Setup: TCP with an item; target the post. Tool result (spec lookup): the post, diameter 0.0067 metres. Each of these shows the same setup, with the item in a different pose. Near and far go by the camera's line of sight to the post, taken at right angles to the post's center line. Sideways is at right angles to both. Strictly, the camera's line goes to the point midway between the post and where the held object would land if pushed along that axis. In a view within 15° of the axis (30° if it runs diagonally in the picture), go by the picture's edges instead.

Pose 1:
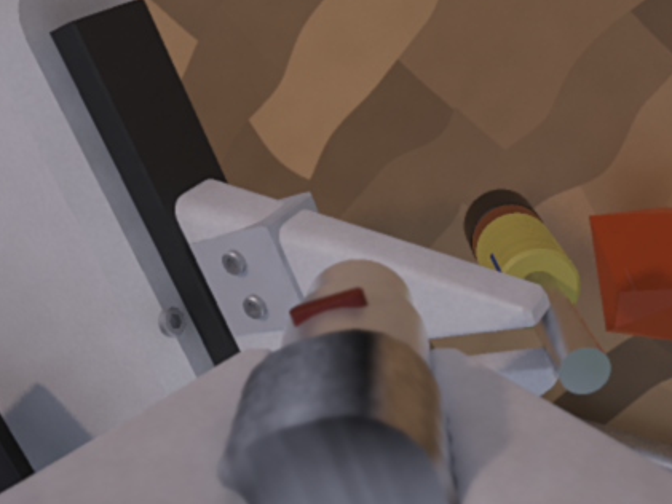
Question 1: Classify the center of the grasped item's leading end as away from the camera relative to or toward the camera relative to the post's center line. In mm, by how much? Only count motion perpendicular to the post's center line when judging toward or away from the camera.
22.0 mm toward

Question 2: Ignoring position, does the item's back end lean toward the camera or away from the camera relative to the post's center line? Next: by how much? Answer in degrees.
0.3° away

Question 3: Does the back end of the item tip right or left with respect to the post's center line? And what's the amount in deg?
3.5° left

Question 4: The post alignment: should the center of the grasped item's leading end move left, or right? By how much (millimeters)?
23.2 mm right
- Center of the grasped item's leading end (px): [358, 309]
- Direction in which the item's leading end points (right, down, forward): [0.05, -0.41, 0.91]

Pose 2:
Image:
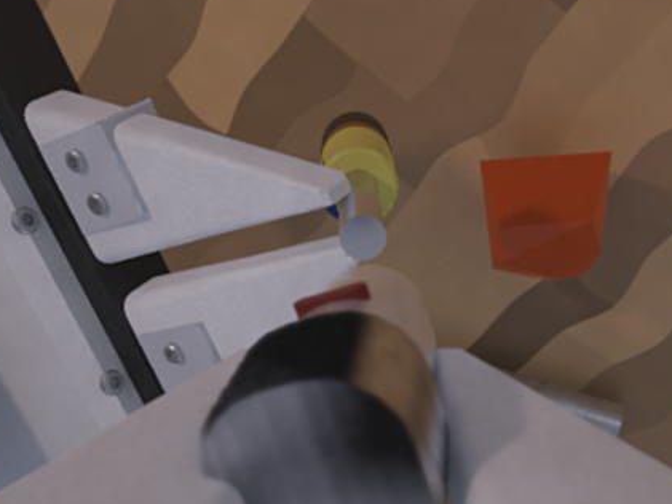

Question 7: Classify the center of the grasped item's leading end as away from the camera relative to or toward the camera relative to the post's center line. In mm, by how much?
1.4 mm away

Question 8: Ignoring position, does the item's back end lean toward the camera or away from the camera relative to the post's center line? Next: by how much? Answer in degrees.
3.3° toward

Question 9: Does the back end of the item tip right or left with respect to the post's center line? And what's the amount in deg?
7.3° left

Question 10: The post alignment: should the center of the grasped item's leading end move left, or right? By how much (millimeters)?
0.3 mm left
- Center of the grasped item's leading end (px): [372, 316]
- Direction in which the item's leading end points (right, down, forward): [0.13, -0.34, 0.93]

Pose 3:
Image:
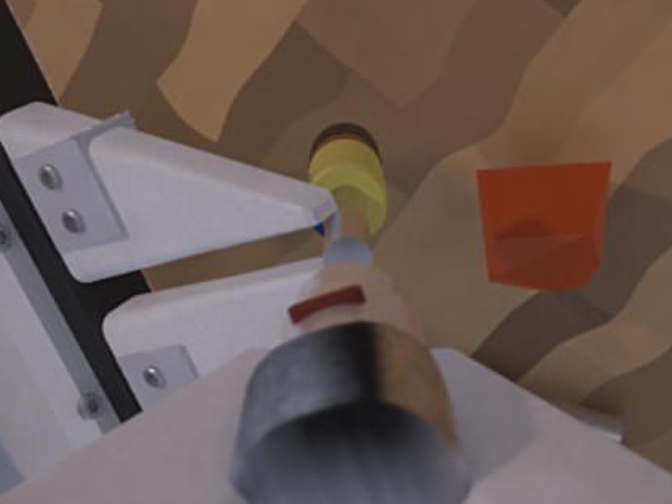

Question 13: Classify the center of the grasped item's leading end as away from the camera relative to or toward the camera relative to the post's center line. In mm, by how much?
0.0 mm

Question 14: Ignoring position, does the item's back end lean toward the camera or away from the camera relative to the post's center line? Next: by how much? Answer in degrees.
0.0°

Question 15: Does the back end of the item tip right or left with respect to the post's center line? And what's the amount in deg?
0.0°

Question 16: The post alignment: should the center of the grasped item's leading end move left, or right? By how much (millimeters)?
0.0 mm
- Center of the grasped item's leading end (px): [349, 312]
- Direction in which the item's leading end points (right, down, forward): [0.00, -0.38, 0.93]

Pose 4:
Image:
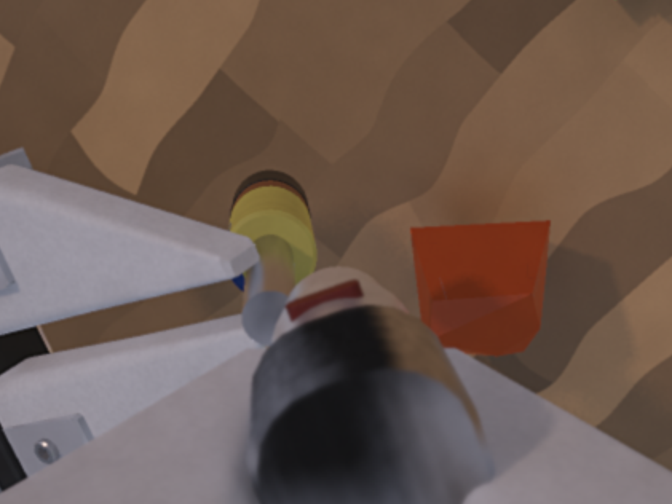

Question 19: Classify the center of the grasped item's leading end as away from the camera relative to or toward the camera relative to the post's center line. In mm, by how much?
0.8 mm away

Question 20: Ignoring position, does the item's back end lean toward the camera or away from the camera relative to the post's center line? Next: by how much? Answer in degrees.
0.0°

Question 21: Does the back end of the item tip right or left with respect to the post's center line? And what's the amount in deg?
0.0°

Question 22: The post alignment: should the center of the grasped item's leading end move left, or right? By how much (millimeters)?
7.7 mm left
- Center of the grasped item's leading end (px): [337, 319]
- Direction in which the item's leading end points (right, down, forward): [-0.07, -0.31, 0.95]

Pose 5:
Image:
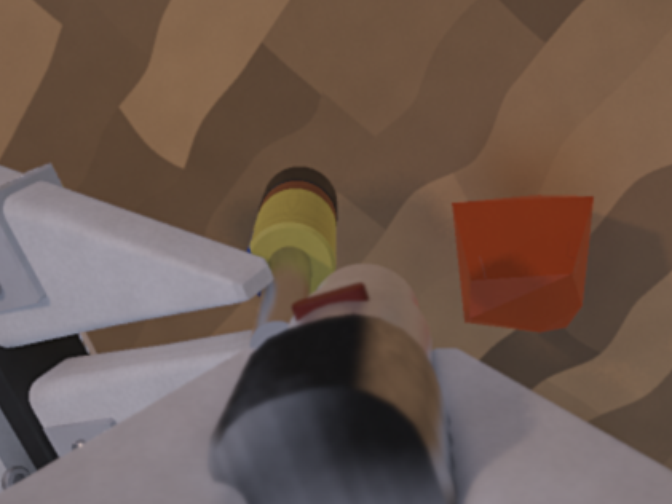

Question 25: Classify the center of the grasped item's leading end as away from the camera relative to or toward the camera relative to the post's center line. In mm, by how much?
5.4 mm toward

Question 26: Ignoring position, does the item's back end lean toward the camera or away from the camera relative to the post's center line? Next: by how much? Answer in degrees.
1.4° toward

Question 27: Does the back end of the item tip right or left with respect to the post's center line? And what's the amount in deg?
5.2° left

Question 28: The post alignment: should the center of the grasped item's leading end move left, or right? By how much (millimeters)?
10.0 mm left
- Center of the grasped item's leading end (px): [364, 315]
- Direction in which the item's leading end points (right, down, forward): [0.09, -0.35, 0.93]

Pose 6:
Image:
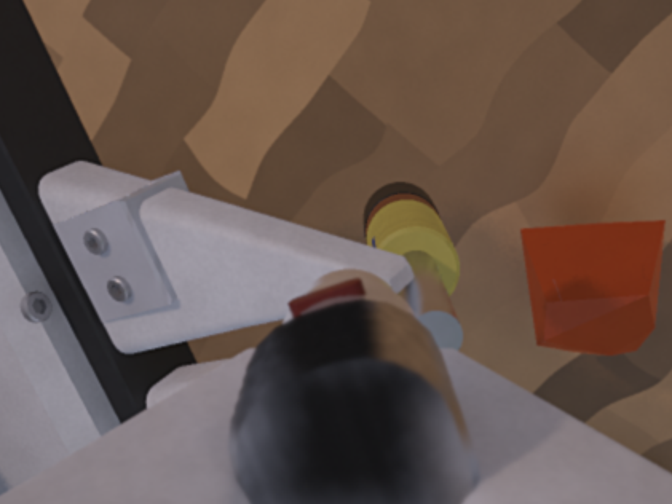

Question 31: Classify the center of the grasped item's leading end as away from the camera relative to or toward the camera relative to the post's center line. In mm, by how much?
5.3 mm toward

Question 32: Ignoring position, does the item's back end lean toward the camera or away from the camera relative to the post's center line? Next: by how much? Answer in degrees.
2.1° toward

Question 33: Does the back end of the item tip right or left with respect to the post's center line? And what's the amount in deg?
0.4° right

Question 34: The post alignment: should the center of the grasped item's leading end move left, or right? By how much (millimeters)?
9.7 mm right
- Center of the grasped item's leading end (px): [349, 321]
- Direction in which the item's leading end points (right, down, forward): [0.00, -0.29, 0.96]
